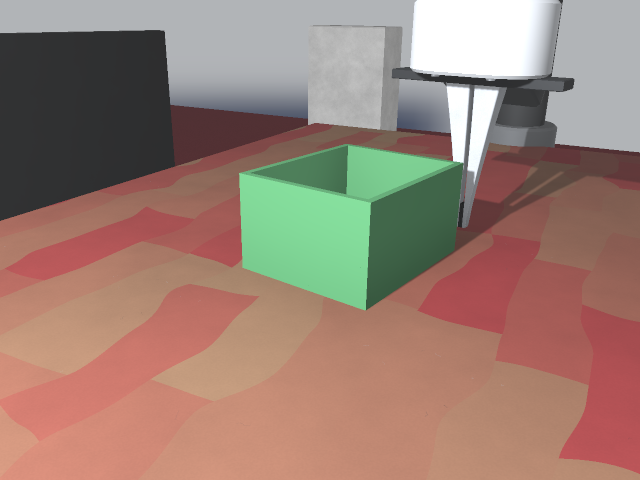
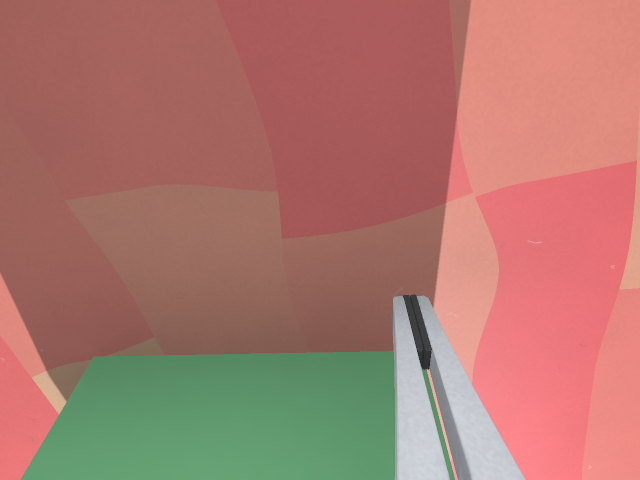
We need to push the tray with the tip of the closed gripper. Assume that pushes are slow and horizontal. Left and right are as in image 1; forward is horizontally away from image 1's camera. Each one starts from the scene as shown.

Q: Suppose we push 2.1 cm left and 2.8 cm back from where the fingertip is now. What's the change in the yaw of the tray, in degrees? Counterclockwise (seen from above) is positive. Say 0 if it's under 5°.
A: -7

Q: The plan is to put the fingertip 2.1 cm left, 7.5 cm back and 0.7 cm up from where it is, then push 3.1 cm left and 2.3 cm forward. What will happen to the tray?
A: It slides along with almost no turn.

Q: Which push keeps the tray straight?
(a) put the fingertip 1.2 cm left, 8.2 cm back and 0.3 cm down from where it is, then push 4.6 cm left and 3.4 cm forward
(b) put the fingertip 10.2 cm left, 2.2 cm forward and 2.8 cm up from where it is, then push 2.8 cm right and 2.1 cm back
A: (a)
